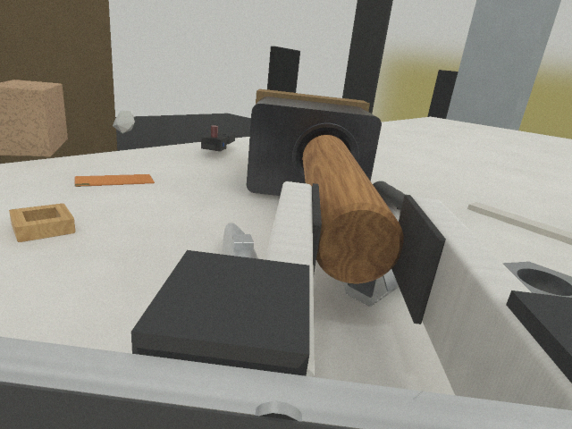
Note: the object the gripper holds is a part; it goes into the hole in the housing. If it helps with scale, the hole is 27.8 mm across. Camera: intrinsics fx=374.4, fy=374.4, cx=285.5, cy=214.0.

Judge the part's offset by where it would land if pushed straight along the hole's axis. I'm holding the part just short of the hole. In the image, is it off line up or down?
up

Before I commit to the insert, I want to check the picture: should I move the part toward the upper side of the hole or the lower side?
Move it toward the lower side in the picture.

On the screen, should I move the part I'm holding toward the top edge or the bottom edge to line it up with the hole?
bottom
